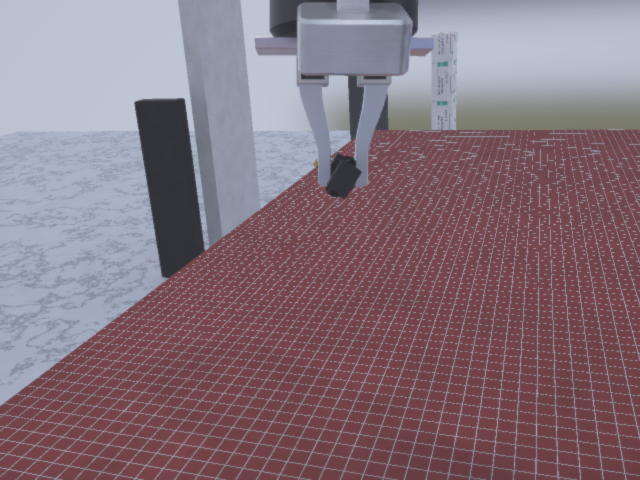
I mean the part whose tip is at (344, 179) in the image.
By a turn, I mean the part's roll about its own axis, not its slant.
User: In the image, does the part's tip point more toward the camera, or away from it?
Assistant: Toward
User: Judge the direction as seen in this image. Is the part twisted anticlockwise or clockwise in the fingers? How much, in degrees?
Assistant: 32° clockwise
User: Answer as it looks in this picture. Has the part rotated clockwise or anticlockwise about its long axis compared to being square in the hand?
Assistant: Clockwise
